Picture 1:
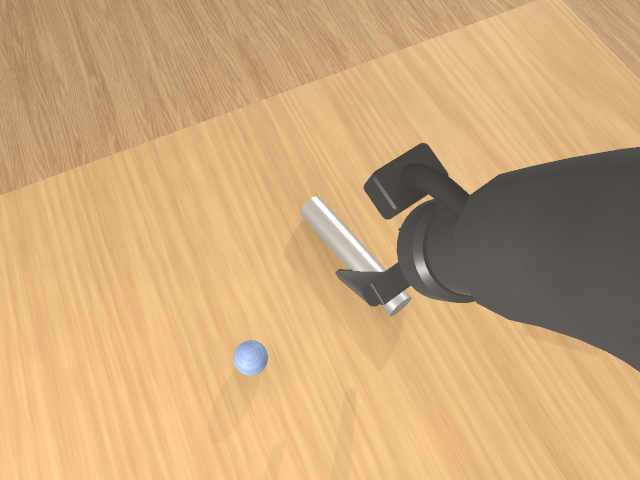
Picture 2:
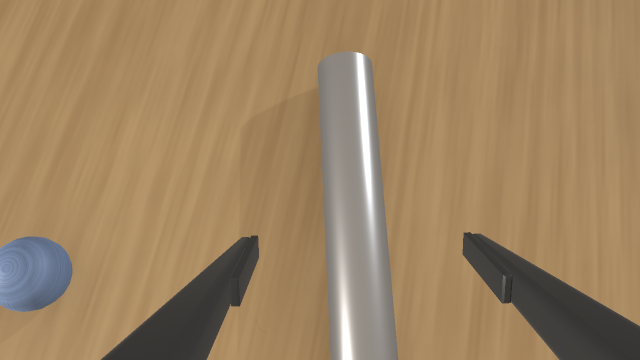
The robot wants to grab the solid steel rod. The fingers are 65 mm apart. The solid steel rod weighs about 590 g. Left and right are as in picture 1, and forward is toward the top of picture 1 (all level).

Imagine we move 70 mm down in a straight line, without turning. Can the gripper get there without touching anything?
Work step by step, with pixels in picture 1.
Path of the gripper's tip: (371, 252) to (367, 282)
Height above the table: 60 mm to -10 mm
After 59 mm, a finger hits the table at (396, 262).
Answer: No
